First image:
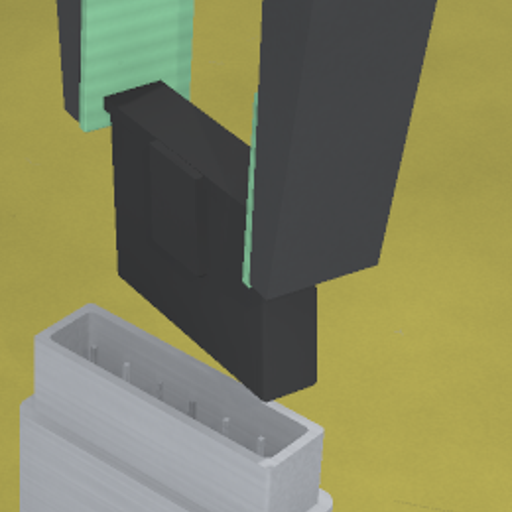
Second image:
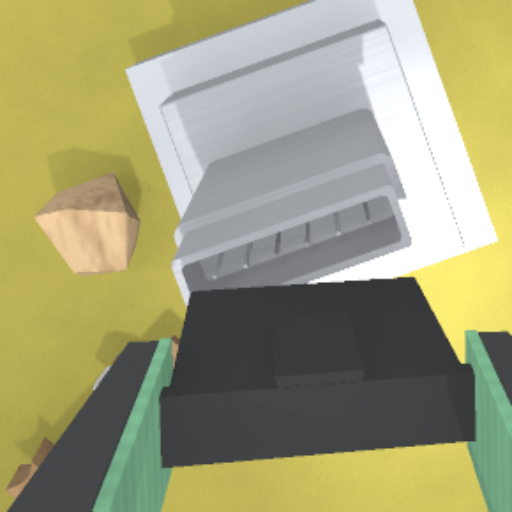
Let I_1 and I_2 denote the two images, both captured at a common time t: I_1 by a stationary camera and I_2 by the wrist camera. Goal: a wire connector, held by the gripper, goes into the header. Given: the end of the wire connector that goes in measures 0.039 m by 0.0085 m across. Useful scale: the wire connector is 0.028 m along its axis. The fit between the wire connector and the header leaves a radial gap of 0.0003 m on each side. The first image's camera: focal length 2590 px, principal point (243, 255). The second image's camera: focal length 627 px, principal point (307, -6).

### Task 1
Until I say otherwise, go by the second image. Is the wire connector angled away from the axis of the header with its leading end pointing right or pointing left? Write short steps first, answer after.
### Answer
Leading end at (305, 307)
20 mm back along its center line: (315, 380)
If it were straight, that would be at (304, 384)
The difference has a component of 11.0 px right
At about 7.13 px/mm, that's 11.0 / 7.13 = 1.5 mm
Its tail end leans asin(1.5 / 20) = 4° that way, so its leading end points left
Answer: Left
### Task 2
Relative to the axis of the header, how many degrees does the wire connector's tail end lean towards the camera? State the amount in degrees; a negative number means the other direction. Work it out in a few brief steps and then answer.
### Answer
If it were straight, the wire connector would be seen about 29° from end-on
It's seen about 28° from end-on
Its tail end leans 29 - 28 = 1° closer to the camera, so its leading end points farther from the camera
Answer: 1
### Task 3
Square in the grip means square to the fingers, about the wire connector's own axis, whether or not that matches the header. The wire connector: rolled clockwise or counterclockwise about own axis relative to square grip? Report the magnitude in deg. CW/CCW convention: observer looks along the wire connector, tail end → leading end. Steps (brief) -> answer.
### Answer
Across its leading end, its midline runs from (190, 315) to (416, 299)
Square in the fingers, that would run from (190, 315) to (416, 299)
So it's rolled about 0°
Answer: 0°
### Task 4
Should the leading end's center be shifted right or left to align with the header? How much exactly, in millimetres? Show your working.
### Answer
Leading end at (305, 307), header at (291, 253)
Gap along the axis ≈ 5.3 mm
Pushed straight in, it lands at (305, 291)
Its miss has a component of 14.9 px right
Scale that way ≈ 5.55 px/mm
Offset = 14.9 / 5.55 = 2.7 mm
Answer: 2.7 mm left
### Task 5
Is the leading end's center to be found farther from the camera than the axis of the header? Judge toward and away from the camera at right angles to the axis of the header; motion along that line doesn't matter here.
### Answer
Yes
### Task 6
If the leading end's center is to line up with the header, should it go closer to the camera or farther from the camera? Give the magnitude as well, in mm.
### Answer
6.9 mm closer
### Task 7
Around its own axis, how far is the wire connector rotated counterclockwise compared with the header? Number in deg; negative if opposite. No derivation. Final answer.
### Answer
-18
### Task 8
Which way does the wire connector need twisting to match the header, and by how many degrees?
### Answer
Counterclockwise, 18°
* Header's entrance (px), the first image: (176, 382)
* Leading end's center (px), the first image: (213, 328)
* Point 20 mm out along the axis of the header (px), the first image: (181, 260)
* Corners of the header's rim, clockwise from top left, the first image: (46, 337), (91, 310), (311, 429), (268, 460)
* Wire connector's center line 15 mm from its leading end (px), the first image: (211, 232)
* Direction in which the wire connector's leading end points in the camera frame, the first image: [0.01, 0.86, 0.51]
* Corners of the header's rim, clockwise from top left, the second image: (180, 266), (386, 193), (403, 240), (197, 312)
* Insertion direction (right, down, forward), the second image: [0.00, -0.04, 1.00]
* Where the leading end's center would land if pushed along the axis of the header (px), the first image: (212, 359)
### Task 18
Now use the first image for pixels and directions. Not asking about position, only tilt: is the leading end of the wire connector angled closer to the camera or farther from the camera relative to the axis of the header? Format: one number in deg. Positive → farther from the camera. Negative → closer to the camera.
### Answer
-3
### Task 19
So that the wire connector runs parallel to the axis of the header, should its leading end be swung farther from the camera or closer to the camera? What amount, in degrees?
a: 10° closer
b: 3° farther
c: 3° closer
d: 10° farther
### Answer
b
